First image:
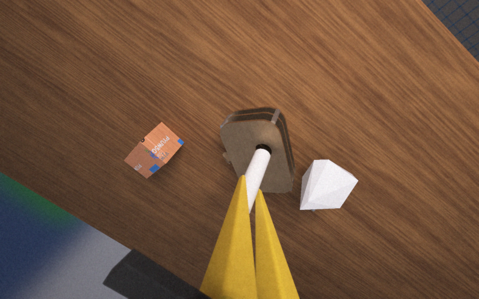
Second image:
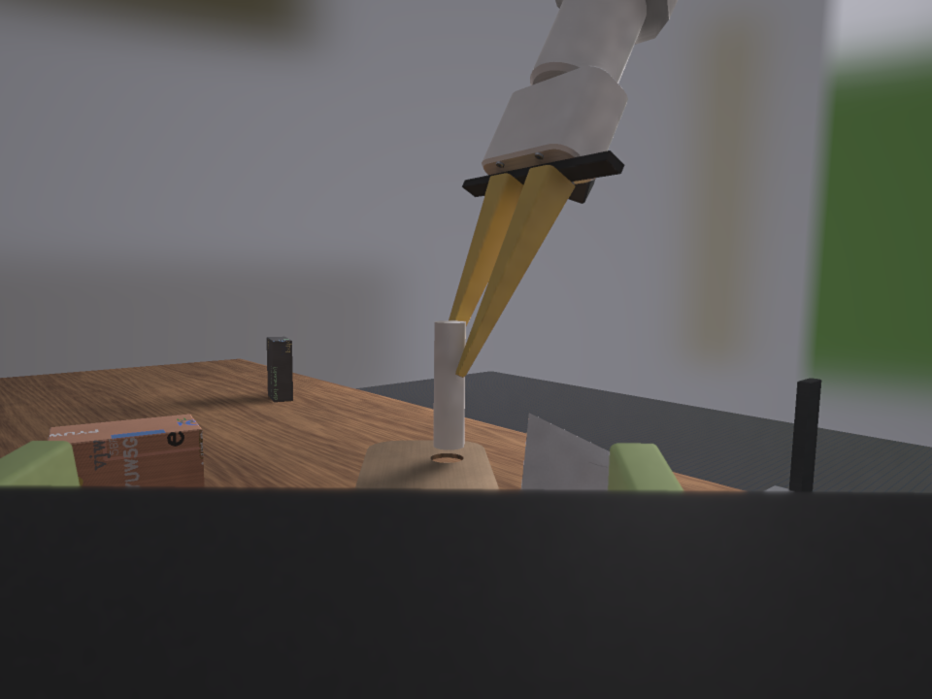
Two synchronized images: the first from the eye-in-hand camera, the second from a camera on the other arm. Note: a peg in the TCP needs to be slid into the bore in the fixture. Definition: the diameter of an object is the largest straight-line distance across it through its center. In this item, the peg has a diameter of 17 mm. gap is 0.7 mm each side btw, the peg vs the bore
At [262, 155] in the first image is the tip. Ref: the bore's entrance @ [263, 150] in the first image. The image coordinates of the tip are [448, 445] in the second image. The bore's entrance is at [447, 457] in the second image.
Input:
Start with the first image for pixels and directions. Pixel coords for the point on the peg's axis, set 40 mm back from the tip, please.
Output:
[250, 183]
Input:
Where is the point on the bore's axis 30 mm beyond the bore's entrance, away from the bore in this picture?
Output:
[255, 170]
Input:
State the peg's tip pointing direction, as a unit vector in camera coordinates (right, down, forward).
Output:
[0.34, -0.63, 0.70]
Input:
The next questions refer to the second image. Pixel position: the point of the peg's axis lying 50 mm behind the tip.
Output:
[449, 355]
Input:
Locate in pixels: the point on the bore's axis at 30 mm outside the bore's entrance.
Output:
[447, 404]
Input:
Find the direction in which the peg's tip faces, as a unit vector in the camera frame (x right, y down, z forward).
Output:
[-0.01, 0.99, 0.12]
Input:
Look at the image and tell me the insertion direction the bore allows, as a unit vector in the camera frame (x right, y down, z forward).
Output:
[-0.01, 0.99, 0.12]
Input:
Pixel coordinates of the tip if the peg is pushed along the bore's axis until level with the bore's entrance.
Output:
[448, 458]
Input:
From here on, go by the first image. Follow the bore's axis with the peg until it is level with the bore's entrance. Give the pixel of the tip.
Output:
[264, 150]
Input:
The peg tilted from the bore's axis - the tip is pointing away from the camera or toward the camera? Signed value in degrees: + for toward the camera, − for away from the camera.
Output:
0.0
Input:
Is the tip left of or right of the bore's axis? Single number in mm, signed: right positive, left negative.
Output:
0.9
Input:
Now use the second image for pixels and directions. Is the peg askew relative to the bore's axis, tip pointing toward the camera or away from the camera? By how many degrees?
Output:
0.0°
